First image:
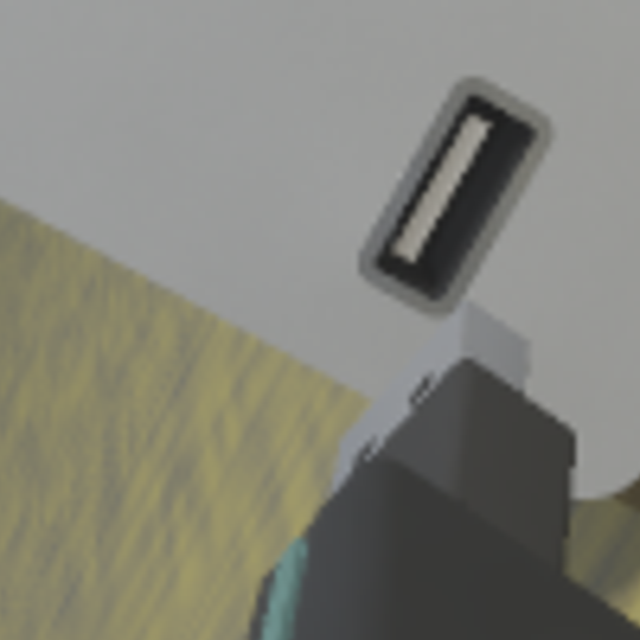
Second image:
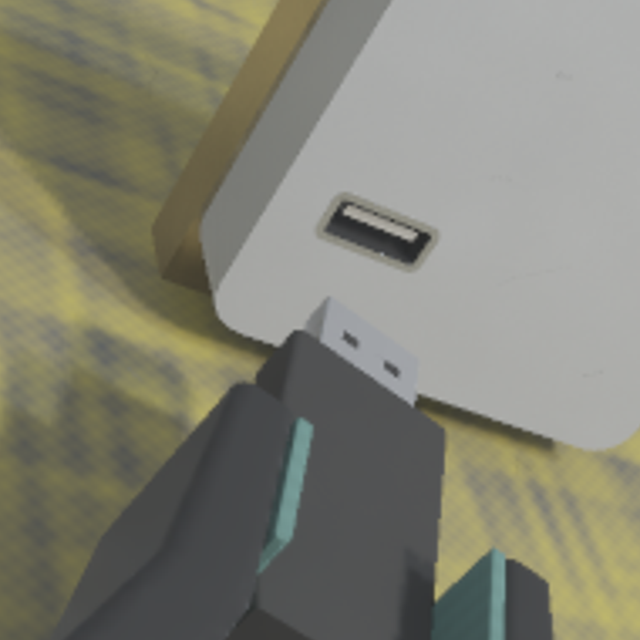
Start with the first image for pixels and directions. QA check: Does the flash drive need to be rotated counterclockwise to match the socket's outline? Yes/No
Yes

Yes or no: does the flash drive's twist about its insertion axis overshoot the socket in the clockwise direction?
Yes

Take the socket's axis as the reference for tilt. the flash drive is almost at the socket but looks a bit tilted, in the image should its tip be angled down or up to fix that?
its tip should be angled down.

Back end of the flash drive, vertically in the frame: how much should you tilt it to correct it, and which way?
15°, up

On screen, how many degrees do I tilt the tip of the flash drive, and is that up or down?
15°, down

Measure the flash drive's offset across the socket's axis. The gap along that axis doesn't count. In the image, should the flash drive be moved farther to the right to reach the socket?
Yes

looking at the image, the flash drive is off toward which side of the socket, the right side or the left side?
the left side

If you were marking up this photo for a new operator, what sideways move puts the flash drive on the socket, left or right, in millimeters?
Right, 3 mm

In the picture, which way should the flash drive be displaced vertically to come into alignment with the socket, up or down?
Up

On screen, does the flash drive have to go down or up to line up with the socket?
Up

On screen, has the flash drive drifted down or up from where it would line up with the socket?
Down

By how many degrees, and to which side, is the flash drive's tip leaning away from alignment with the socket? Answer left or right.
9 degrees, right

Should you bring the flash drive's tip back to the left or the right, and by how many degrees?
The left, 9°

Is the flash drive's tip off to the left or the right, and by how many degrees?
The right, 9°
